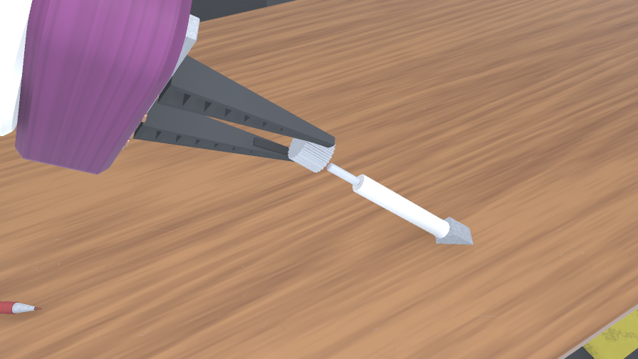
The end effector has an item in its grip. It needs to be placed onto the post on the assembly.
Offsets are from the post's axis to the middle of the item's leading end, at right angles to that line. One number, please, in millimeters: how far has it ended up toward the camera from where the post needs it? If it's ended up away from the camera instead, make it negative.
+6 mm
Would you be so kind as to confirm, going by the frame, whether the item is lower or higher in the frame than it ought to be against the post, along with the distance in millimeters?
Higher, 4 mm
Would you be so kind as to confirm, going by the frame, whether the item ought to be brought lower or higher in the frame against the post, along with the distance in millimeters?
Lower, 4 mm
